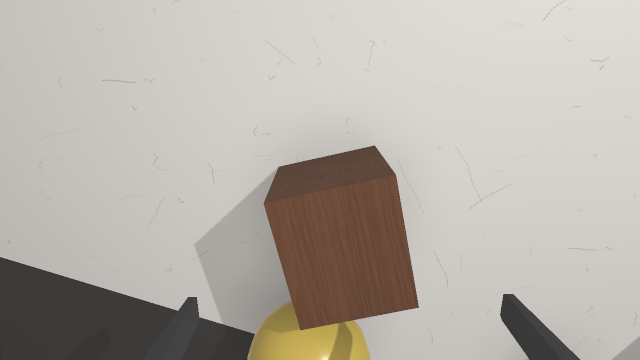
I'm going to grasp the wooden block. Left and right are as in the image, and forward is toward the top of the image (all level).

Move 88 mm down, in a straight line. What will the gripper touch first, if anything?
Nothing

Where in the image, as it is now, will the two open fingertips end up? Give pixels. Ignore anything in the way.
(245, 213) and (429, 211)

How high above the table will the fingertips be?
17 mm

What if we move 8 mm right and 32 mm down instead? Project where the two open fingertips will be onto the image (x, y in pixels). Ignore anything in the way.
(239, 261) and (485, 259)

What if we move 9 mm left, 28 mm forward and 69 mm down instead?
(218, 176) and (428, 174)

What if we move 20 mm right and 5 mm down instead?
(257, 298) and (550, 295)

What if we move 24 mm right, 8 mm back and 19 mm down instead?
(273, 295) and (535, 292)

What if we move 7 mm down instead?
(204, 295) and (492, 292)

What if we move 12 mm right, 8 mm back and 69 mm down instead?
(262, 239) and (461, 237)
